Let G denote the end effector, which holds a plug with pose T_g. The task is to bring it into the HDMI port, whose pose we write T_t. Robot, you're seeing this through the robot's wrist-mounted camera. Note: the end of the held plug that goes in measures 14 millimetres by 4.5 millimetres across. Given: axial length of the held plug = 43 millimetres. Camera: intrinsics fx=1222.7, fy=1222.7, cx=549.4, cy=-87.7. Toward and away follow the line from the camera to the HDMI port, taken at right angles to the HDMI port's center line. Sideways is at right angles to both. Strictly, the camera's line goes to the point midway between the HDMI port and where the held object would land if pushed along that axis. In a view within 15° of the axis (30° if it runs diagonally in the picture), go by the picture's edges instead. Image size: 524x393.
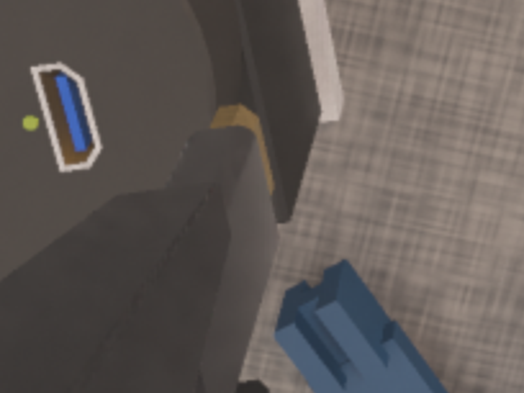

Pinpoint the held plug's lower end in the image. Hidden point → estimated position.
(249, 153)
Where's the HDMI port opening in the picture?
(69, 116)
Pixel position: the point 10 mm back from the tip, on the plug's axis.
(233, 194)
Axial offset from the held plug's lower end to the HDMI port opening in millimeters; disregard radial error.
13.6 mm
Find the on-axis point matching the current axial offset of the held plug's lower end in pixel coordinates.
(33, 166)
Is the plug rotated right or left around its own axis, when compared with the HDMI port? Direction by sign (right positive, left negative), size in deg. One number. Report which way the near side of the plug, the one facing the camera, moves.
0
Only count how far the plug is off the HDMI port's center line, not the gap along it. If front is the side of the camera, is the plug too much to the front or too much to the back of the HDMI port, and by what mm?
Too much to the front, 14.5 mm.
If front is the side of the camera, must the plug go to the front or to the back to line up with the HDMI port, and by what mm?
To the back, 14.5 mm.
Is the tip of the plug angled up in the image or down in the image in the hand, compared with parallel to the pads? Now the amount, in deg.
0°
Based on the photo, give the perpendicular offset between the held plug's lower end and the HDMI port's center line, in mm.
26.8 mm
